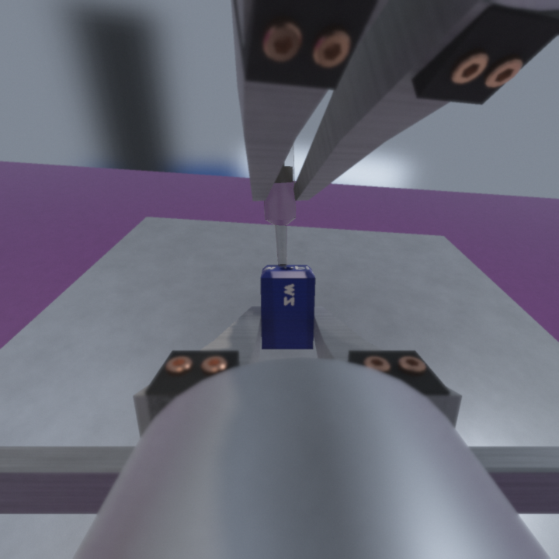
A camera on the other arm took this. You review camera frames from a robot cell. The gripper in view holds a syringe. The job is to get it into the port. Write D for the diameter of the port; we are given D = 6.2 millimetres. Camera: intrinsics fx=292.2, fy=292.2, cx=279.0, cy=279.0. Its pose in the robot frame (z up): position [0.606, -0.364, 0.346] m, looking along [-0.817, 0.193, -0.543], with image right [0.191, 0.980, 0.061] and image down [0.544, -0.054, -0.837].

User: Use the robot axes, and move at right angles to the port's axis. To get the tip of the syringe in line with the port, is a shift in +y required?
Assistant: yes

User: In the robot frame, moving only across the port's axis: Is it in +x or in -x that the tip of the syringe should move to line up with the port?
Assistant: +x

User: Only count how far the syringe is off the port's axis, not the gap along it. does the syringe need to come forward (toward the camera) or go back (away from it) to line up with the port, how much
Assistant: forward, 4.3 mm

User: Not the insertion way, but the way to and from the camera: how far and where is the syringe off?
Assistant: 4.3 mm too far from the camera

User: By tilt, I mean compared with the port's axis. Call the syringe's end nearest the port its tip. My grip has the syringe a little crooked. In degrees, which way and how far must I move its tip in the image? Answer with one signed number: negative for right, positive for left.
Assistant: 3°

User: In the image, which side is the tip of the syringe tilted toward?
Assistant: Right

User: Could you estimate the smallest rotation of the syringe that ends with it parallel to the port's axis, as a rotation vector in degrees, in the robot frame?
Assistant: [-3, 0, -1]

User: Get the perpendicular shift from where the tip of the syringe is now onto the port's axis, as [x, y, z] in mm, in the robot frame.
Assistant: [4.4, 0.8, 1.4]

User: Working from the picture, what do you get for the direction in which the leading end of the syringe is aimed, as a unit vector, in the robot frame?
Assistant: [0.30, 0.05, -0.95]

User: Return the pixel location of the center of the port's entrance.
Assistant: (286, 268)

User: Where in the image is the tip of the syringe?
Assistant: (282, 265)

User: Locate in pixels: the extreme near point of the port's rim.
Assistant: (286, 270)

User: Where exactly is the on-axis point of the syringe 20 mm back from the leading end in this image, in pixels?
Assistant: (280, 221)

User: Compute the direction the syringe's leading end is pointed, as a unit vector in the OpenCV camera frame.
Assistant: [0.05, 0.96, 0.28]

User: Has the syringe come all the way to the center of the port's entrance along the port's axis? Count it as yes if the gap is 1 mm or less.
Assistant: yes

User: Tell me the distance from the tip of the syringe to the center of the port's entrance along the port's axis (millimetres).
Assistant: 0.7 mm

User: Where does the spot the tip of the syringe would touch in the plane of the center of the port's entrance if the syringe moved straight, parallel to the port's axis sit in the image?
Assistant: (282, 266)

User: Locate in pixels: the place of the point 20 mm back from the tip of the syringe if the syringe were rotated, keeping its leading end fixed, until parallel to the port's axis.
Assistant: (282, 221)
